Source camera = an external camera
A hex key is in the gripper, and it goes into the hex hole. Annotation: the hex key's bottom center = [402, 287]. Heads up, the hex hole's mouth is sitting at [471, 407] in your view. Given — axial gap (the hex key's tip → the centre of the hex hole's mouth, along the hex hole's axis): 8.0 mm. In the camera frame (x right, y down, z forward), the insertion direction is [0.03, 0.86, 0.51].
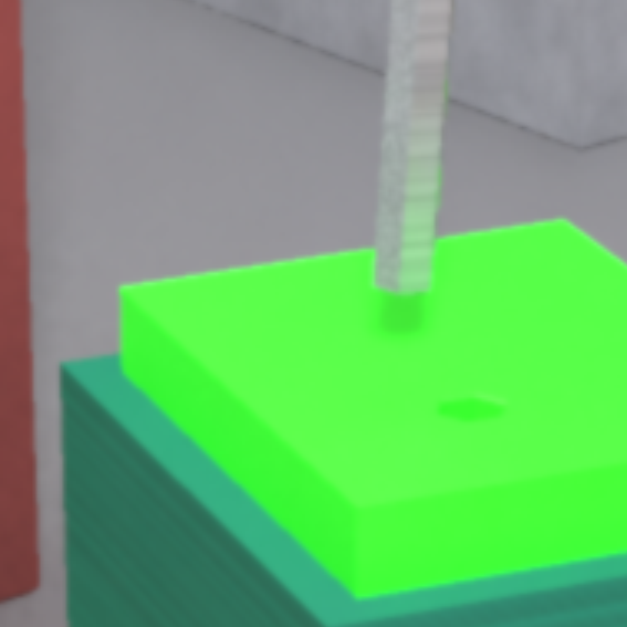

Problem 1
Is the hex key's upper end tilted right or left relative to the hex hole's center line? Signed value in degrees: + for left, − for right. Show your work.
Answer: Bottom at [402, 287]
20 mm back along its center line: [416, 89]
If it were straight, that would be at [403, 90]
The difference has a component of 12.9 px right
At about 10.32 px/mm, that's 12.9 / 10.32 = 1.2 mm
Its upper end leans asin(1.2 / 20) = 3° that way, so its bottom points left
Final answer: -3
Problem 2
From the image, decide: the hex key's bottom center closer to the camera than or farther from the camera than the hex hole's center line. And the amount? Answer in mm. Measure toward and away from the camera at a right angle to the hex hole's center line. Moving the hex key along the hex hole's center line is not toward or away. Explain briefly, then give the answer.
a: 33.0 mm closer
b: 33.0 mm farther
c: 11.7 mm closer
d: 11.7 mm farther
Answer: Bottom at [402, 287], hex hole at [471, 407]
Gap along the axis ≈ 8.0 mm
Pushed straight in, it lands at [401, 363]
Its miss has a component of 43.5 px farther from the camera
Scale that way ≈ 3.73 px/mm
Offset = 43.5 / 3.73 = 11.7 mm
Final answer: d
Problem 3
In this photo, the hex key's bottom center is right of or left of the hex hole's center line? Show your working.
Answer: Bottom at [402, 287], hex hole at [471, 407]
Gap along the axis ≈ 8.0 mm
Pushed straight in, it lands at [401, 363]
Its miss has a component of 70.3 px left
Scale that way ≈ 10.14 px/mm
Offset = 70.3 / 10.14 = 6.9 mm
Final answer: left
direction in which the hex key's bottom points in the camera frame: [-0.04, 0.87, 0.49]
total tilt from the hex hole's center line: 4 degrees
